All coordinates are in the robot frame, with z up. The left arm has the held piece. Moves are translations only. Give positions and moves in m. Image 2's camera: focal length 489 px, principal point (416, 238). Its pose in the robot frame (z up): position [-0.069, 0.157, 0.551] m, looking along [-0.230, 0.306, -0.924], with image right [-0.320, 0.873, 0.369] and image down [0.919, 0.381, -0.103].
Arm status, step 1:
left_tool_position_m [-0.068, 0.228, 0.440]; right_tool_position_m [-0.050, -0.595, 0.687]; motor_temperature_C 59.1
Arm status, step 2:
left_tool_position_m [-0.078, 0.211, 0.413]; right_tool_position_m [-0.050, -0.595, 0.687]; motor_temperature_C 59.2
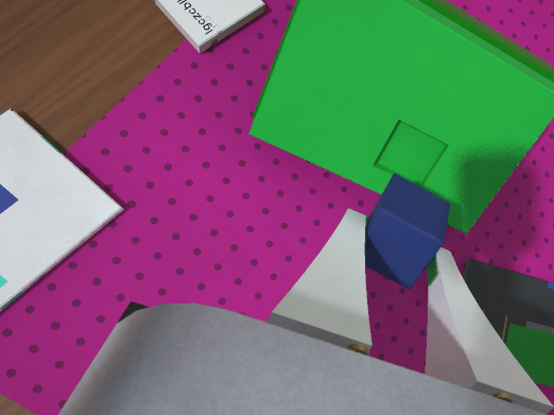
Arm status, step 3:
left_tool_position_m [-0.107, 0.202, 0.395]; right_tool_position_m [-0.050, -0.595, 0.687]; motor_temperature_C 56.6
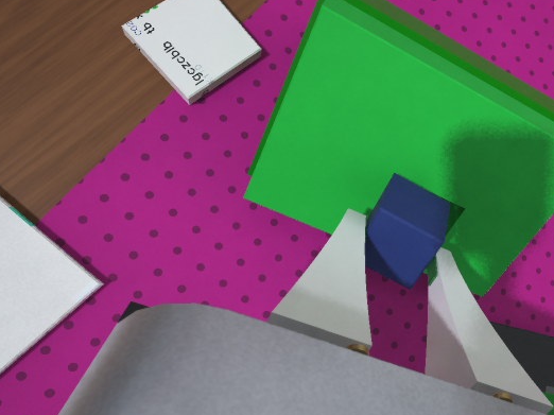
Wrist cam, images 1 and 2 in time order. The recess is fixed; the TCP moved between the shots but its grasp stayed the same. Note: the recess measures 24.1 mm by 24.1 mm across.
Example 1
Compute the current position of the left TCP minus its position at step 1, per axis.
[-0.039, -0.026, -0.045]
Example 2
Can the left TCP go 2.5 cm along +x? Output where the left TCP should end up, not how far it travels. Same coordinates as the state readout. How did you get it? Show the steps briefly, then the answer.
Now at [-0.107, 0.202, 0.395]
Move by [0.025, 0.000, 0.000]
x: -0.107 + 0.025 = -0.082
y: 0.202 + 0.000 = 0.202
z: 0.395 + 0.000 = 0.395
Answer: [-0.082, 0.202, 0.395]
